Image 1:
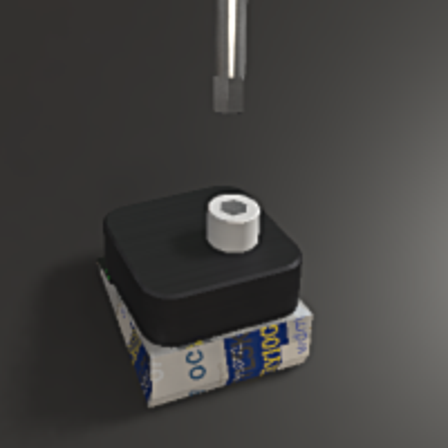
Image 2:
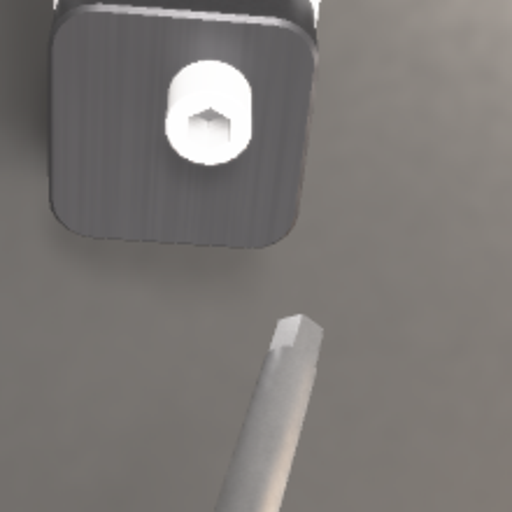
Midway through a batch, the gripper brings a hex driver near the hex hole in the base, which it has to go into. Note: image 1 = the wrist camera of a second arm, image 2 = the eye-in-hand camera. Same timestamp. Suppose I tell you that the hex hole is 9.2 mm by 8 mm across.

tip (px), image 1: [228, 111]
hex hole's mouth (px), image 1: [233, 207]
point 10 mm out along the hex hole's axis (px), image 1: [234, 179]
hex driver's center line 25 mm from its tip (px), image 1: [229, 16]
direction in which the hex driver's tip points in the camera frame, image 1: [0.03, 0.97, 0.23]
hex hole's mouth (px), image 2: [208, 129]
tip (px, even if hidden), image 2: [299, 333]
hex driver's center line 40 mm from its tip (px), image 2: [252, 491]
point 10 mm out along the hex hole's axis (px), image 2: [208, 159]
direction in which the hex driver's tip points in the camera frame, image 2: [0.19, -0.53, 0.83]
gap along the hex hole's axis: 42.7 mm
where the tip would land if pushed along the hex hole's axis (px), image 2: [290, 186]
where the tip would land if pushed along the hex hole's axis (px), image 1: [224, 244]
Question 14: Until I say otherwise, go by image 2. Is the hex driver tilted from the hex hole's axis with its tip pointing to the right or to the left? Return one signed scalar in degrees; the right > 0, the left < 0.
+12
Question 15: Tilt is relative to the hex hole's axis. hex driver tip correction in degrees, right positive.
-12
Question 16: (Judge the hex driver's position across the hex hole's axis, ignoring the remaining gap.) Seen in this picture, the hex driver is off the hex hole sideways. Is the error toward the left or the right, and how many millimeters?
Toward the right, 14.9 mm
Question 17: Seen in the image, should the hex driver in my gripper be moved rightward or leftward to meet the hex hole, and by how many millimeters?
Leftward, 14.9 mm
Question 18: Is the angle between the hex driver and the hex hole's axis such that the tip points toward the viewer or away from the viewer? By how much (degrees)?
away, 7°
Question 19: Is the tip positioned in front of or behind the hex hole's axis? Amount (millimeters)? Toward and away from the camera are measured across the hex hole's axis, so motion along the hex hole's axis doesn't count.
behind, 12.9 mm
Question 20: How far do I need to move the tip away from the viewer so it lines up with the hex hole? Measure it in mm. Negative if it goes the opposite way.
-12.9
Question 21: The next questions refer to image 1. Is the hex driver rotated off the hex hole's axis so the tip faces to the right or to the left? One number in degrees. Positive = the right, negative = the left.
+1
